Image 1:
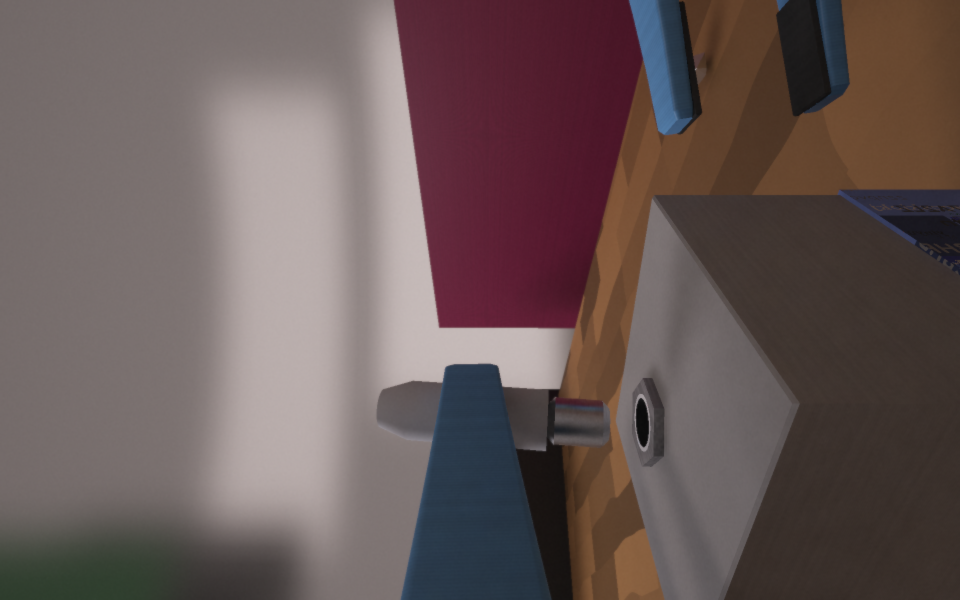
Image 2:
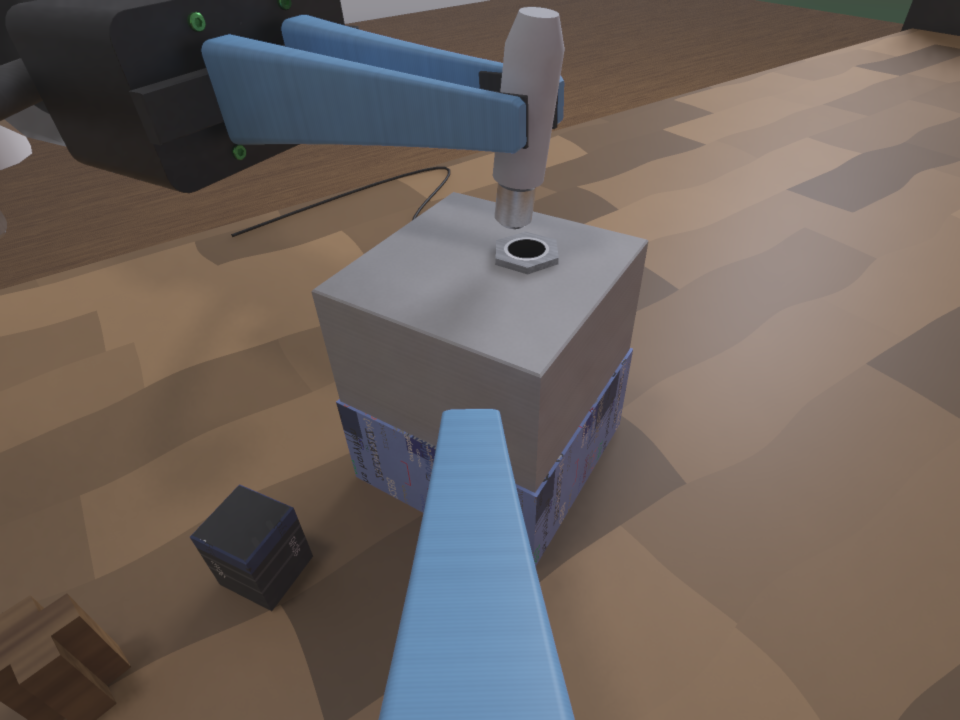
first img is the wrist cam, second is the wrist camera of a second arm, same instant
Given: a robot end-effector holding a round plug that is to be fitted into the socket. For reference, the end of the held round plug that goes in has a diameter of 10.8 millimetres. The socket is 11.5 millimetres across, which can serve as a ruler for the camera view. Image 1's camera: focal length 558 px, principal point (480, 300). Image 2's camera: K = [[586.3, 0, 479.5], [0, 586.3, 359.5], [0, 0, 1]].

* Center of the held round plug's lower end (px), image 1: (608, 424)
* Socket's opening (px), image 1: (642, 422)
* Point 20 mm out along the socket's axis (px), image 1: (558, 421)
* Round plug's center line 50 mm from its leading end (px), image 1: (397, 409)
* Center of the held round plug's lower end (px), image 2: (512, 222)
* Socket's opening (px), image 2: (526, 248)
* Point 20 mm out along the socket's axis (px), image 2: (528, 185)
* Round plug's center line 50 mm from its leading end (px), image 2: (536, 30)
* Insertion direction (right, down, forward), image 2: [0.03, 0.76, 0.65]
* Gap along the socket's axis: 9.0 mm
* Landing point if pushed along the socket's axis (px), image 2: (512, 249)
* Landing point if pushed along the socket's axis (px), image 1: (647, 424)

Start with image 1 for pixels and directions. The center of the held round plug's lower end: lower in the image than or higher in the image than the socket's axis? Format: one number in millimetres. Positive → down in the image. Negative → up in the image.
0.5

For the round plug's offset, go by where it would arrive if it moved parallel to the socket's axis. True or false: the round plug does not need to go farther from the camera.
False

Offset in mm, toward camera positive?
4.3 mm

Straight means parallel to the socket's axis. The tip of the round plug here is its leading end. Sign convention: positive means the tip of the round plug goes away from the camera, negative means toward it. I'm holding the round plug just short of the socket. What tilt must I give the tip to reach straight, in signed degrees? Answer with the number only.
5

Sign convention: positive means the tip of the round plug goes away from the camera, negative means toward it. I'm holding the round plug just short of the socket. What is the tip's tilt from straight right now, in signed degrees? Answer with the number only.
-5

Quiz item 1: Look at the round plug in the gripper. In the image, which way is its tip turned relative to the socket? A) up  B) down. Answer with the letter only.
B

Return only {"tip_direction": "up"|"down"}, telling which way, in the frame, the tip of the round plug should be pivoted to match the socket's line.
{"tip_direction": "up"}

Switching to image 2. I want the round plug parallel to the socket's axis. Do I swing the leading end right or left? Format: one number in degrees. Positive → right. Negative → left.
6

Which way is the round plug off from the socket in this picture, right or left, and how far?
Left, 4.3 mm
